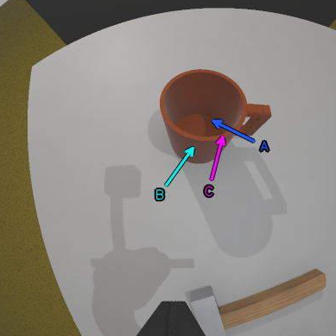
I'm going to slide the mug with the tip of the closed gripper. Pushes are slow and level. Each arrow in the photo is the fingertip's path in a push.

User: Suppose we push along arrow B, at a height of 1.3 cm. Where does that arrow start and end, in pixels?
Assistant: From (166, 184) to (192, 148)

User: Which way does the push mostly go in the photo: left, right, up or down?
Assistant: up

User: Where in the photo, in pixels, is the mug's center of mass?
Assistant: (206, 124)

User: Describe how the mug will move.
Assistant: It slides along with almost no turn.
